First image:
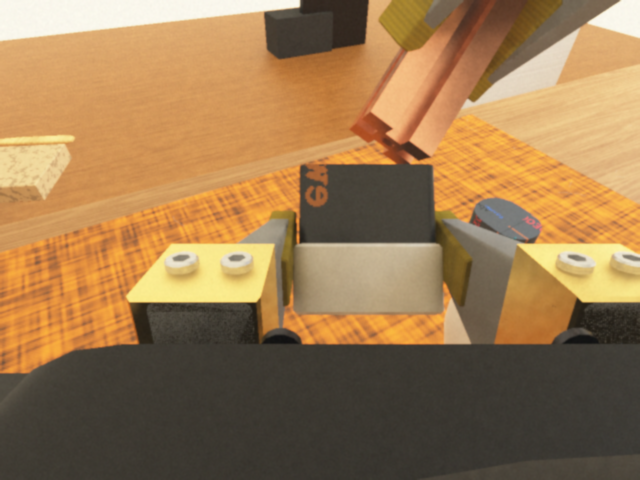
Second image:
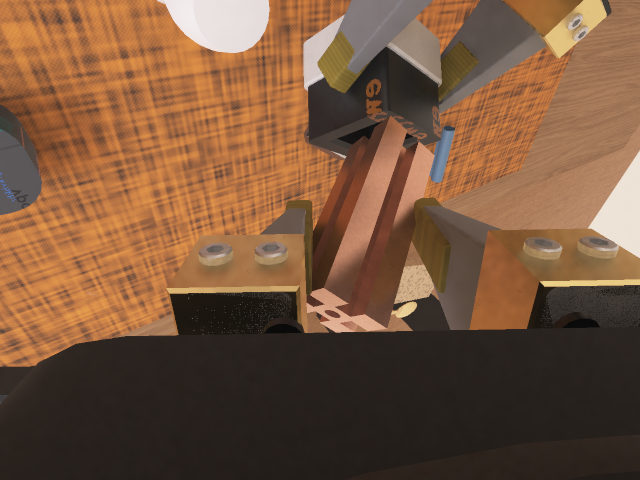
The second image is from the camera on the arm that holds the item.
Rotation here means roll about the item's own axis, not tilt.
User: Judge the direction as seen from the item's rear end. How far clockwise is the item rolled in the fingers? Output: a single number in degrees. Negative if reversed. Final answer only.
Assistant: 35
